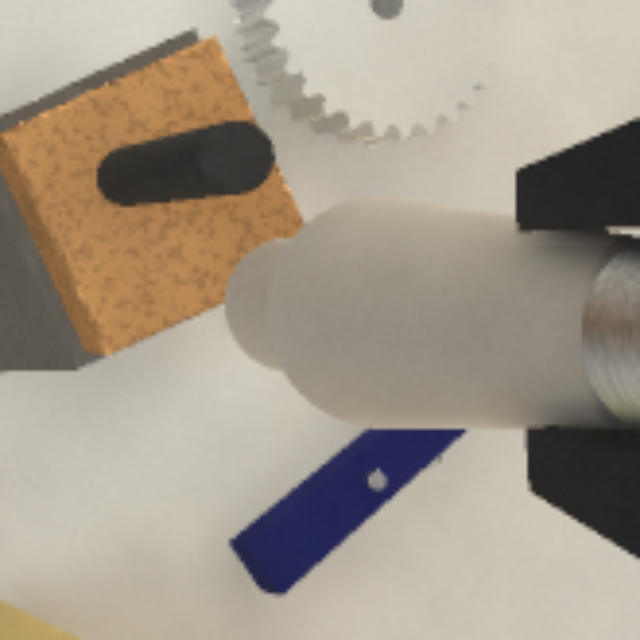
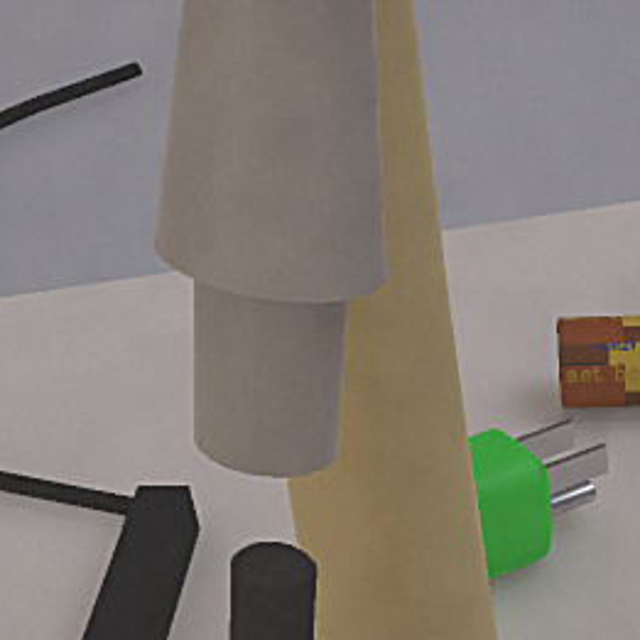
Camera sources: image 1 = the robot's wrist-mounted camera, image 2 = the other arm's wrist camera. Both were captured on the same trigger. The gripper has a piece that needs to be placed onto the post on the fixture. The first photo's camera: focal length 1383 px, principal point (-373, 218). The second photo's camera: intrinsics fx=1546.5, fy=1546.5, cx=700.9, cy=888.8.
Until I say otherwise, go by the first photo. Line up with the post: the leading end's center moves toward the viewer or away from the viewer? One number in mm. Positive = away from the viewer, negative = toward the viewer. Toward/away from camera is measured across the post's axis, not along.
-3.4
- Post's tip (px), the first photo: (239, 156)
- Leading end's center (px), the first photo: (291, 304)
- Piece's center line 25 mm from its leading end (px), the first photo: (400, 313)
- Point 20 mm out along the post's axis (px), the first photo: (314, 143)
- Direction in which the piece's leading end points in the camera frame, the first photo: [0.04, 0.03, 1.00]
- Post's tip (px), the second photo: (274, 558)
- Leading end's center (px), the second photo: (266, 445)
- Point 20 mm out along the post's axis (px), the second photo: (281, 382)
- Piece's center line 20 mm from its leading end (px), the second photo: (272, 271)
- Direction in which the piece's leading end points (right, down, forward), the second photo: [-0.21, 0.75, 0.63]
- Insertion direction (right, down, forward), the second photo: [-0.21, 0.75, 0.63]
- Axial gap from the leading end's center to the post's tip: 4.1 mm
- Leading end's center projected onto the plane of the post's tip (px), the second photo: (265, 478)
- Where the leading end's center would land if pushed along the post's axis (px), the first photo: (277, 303)
